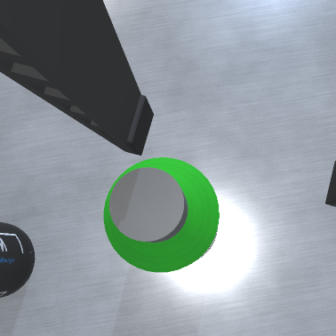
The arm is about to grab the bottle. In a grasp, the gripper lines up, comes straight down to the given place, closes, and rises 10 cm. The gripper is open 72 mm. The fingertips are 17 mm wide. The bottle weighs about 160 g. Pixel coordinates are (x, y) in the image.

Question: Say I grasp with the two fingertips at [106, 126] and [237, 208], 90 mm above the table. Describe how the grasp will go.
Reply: It slips out of the fingers as they lift.
